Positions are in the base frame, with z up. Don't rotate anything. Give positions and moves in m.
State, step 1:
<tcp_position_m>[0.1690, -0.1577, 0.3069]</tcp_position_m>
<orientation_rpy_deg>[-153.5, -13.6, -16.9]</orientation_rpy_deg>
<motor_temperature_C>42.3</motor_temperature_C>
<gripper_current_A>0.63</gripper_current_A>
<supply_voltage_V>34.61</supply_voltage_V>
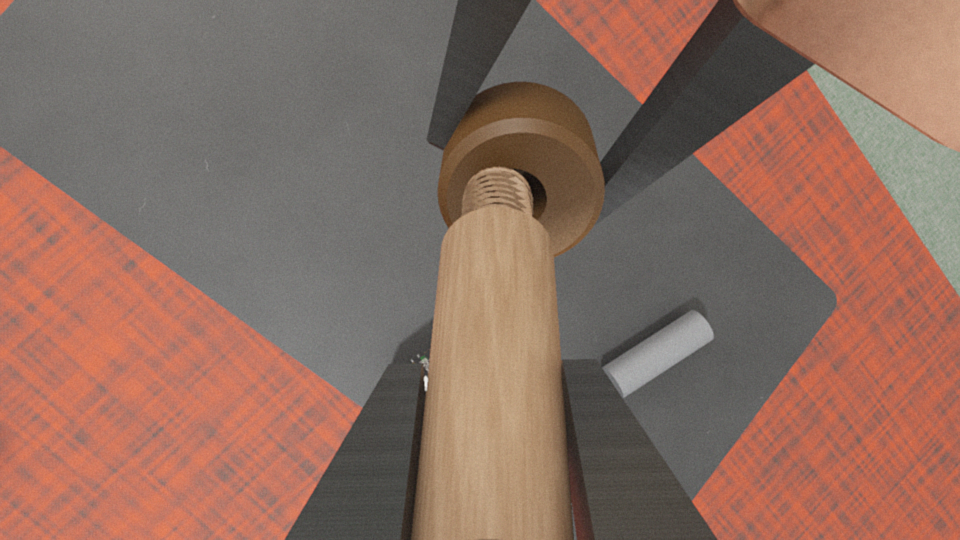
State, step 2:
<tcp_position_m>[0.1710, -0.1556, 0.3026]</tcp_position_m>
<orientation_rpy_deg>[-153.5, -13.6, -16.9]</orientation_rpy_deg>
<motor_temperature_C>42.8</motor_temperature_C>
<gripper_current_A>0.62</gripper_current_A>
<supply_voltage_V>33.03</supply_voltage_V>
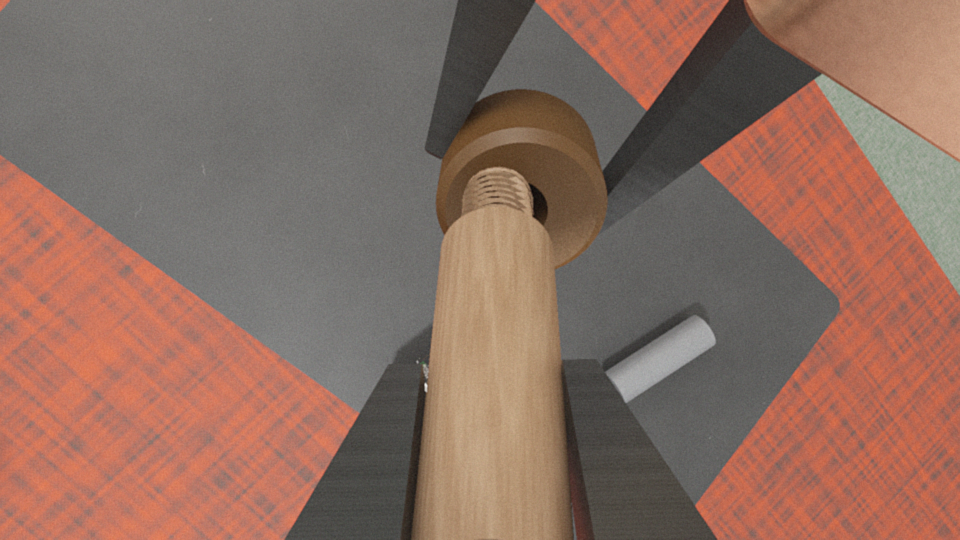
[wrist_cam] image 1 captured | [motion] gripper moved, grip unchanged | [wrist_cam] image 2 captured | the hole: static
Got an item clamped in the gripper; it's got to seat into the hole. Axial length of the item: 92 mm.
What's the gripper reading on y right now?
-0.1556 m

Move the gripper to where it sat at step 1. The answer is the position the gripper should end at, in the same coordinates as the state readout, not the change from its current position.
[0.1690, -0.1577, 0.3069]
